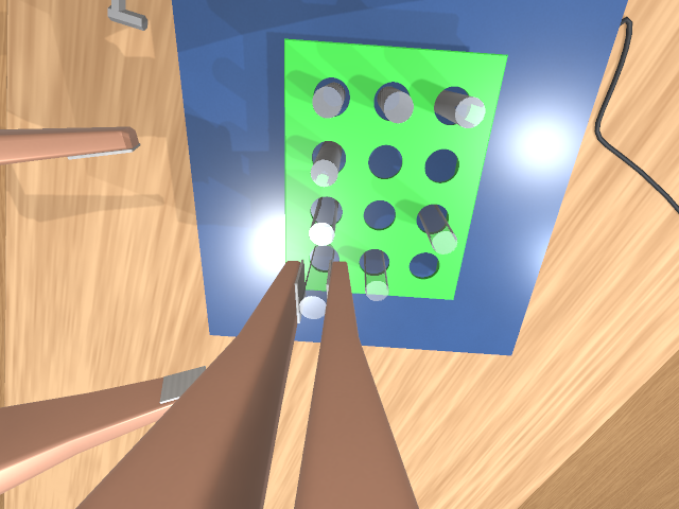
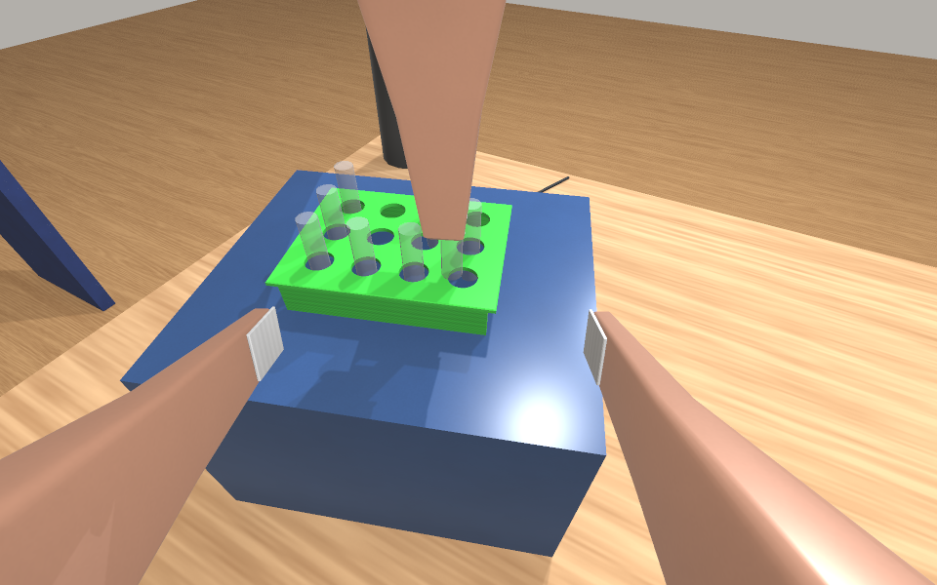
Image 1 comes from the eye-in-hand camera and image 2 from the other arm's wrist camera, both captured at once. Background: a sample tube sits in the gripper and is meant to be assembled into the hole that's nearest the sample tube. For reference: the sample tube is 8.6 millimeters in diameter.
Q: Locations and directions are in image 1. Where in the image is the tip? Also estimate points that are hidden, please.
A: (324, 250)
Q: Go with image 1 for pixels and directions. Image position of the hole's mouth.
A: (324, 259)
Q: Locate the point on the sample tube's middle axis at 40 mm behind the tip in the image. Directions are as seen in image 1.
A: (313, 307)
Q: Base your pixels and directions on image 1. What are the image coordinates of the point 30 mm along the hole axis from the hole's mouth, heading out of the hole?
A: (317, 298)
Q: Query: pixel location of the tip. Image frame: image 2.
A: (452, 274)
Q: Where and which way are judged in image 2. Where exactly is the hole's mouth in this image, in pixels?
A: (462, 277)
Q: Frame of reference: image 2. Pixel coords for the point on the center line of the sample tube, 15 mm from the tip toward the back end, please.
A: (451, 245)
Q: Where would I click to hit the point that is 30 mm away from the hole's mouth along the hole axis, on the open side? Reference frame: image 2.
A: (463, 217)
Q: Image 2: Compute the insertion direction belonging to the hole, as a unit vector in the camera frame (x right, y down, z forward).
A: [-0.01, 0.70, 0.71]
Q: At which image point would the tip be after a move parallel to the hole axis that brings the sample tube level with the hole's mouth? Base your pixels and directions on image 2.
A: (452, 276)
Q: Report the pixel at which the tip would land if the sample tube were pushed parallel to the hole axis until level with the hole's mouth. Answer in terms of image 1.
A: (324, 249)
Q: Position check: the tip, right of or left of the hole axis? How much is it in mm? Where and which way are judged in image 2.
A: left, 4.5 mm
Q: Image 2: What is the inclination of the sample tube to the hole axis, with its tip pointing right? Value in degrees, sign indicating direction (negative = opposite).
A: 0
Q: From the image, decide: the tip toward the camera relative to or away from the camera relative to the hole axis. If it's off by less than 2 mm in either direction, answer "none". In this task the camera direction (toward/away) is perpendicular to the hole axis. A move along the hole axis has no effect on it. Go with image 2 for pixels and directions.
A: none
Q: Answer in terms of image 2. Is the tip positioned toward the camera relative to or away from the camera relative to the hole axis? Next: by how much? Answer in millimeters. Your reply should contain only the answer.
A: away, 0.7 mm
